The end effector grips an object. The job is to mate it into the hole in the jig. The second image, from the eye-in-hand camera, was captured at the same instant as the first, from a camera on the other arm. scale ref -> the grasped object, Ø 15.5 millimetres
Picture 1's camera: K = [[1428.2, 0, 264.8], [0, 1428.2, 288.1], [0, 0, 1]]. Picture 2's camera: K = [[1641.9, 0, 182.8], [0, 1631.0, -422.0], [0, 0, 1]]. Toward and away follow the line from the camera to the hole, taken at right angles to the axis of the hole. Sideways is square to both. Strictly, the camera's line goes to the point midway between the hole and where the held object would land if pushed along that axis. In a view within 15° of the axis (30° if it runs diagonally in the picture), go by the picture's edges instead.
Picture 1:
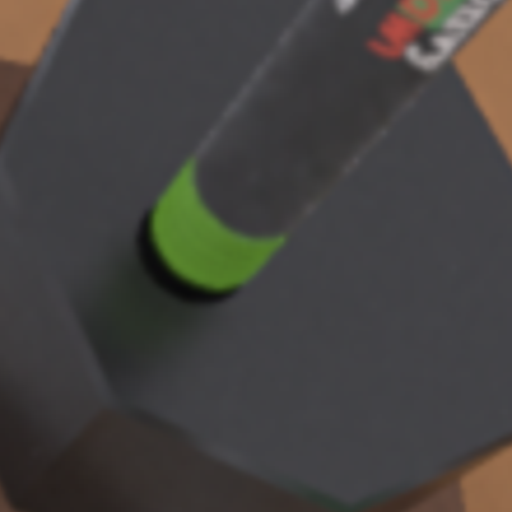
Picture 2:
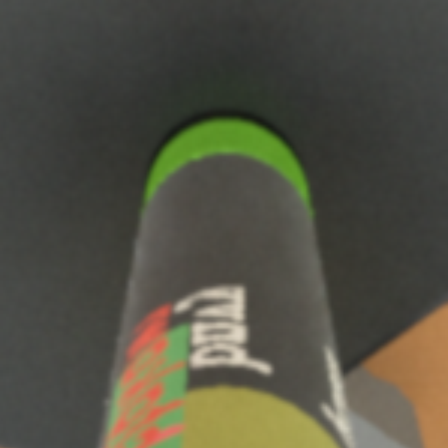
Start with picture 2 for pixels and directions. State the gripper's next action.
It's lined up and straight, so slide it straight in.
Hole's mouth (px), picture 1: (192, 251)
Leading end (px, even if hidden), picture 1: (205, 238)
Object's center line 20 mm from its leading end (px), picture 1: (271, 159)
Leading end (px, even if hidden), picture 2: (226, 200)
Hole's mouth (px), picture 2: (225, 192)
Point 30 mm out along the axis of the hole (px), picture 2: (227, 289)
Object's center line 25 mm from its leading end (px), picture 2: (226, 283)
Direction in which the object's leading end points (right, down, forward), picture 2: [0.03, 0.11, 0.99]
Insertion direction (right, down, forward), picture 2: [0.02, 0.11, 0.99]
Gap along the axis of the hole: 4 mm
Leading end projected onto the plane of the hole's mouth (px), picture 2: (226, 189)
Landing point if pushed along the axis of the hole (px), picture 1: (194, 252)

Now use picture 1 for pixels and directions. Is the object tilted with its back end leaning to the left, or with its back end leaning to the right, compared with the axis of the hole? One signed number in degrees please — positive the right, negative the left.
0
